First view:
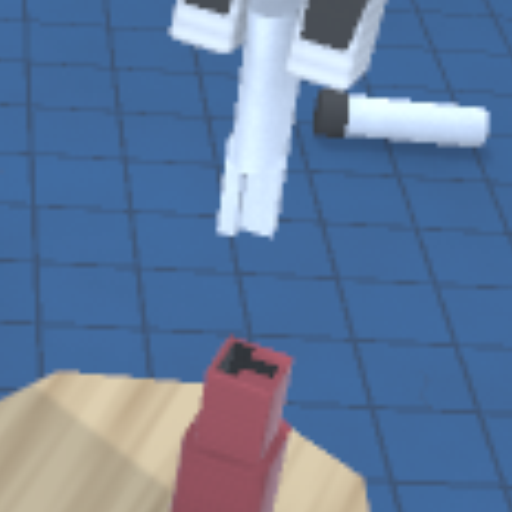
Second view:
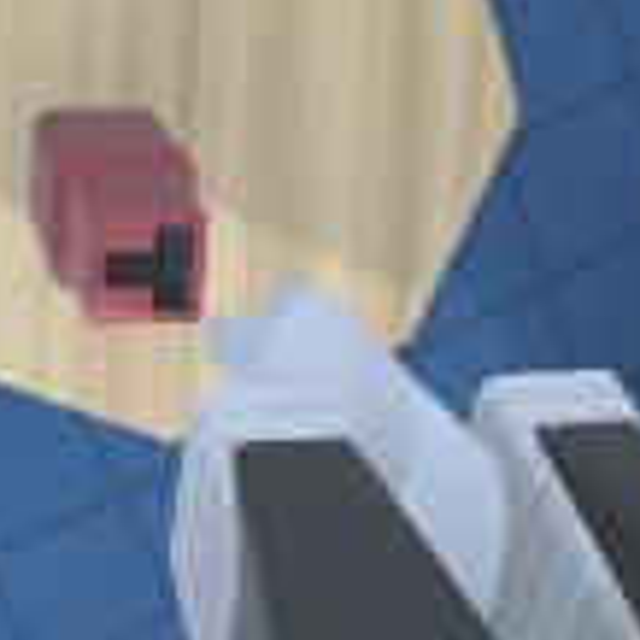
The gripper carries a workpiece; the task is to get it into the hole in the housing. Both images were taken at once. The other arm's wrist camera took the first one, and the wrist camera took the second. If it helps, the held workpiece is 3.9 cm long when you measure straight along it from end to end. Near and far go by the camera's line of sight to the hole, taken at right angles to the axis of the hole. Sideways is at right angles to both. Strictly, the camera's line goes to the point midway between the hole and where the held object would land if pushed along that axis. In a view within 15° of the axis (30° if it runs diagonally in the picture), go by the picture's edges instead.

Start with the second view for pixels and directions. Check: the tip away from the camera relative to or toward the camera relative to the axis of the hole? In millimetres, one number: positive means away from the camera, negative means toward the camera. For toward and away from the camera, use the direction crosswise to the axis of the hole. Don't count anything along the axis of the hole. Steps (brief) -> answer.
The second view: tip at (251, 327), hole at (147, 270)
The first view: tip at (249, 226), hole at (250, 363)
Let g be the gap along the axis, d the offset away from the second view's camera, and s the offset to the right in the second view
s ≈ 5.3 mm
In the second view it looks 7.8 mm out along the axis: 0.39 g + 0.92 d - 0.04 s = 7.8
In the first view it looks 20.1 mm out along the axis: 0.8 g + 0.57 d - 0.19 s = 20.1
Solving: g = 28.9 mm, d = -3.5 mm
Final answer: -3.5

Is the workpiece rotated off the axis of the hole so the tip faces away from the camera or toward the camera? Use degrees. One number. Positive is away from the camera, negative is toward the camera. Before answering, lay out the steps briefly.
If it were straight, the workpiece would be seen about 27° from end-on
It's seen about 26° from end-on
Its rear end leans 27 - 26 = 1° toward the camera, so its tip points away from the camera
Final answer: +1
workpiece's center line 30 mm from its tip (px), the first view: (274, 49)
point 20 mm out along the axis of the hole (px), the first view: (270, 261)
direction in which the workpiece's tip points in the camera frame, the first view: [-0.06, 0.78, 0.62]
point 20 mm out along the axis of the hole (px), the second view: (189, 351)
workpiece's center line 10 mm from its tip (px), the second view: (289, 375)
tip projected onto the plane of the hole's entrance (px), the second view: (179, 215)
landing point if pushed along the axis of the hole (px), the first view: (222, 376)

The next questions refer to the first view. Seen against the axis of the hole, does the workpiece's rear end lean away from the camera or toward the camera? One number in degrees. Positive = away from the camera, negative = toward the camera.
-2

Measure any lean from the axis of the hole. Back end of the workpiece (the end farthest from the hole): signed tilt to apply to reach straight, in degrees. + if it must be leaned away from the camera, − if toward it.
2°

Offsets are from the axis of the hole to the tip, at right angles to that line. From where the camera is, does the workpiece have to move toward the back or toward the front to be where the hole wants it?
back
